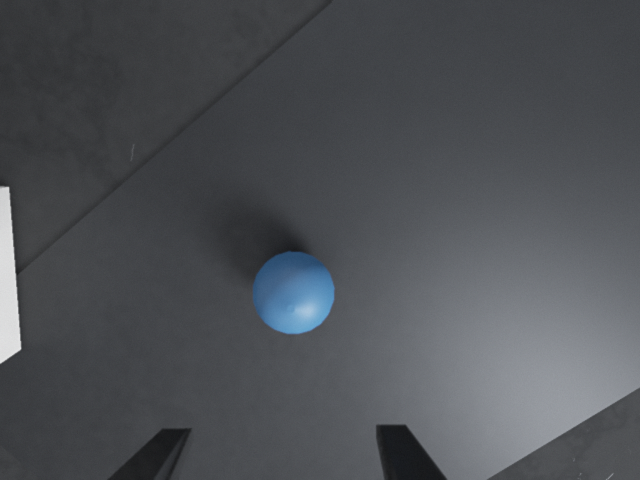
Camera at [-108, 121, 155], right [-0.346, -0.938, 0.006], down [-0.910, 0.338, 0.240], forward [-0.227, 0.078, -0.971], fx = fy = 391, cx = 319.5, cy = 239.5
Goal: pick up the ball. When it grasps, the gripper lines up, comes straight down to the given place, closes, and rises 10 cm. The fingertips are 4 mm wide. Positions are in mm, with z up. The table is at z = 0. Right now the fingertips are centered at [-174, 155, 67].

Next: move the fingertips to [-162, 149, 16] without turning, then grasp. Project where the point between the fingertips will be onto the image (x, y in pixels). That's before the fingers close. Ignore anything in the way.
[298, 305]

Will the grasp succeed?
Yes.
